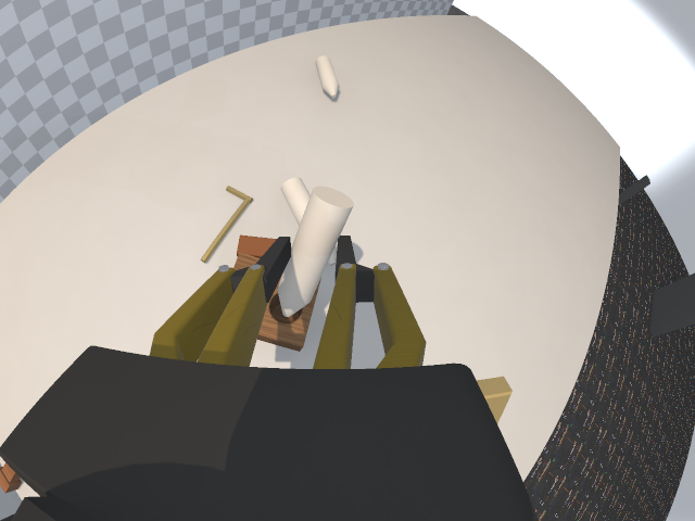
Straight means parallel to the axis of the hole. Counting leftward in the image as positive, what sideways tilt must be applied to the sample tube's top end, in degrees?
11.7°
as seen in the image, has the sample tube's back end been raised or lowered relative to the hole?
it's been raised.
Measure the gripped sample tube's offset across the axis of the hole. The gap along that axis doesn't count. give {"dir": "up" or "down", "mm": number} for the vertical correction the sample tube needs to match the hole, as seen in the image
{"dir": "up", "mm": 7}
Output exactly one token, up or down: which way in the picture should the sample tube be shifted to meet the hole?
up
